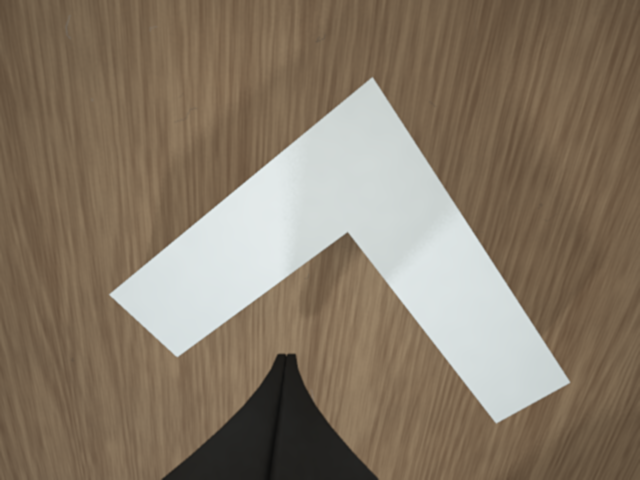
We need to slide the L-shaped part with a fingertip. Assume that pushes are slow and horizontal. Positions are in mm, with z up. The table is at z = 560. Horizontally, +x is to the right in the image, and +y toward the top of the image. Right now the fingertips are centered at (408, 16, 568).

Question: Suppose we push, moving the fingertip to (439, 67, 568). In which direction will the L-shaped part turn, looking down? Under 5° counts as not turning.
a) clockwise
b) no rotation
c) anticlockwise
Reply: b

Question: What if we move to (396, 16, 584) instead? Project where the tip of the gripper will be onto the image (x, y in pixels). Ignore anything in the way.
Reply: (235, 405)

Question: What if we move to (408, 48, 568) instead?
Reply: (283, 263)

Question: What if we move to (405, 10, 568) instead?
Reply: (277, 376)

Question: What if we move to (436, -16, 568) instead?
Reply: (373, 438)
